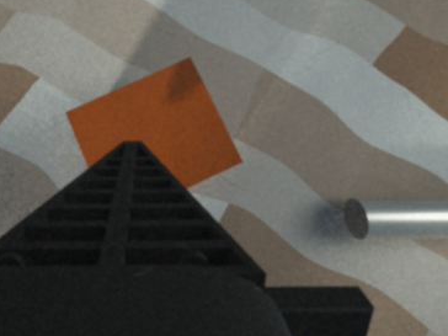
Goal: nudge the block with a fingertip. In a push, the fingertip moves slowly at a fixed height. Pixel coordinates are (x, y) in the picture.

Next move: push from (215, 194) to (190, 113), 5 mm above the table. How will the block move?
It slides, and turns counterclockwise by about 30° (seen from above).
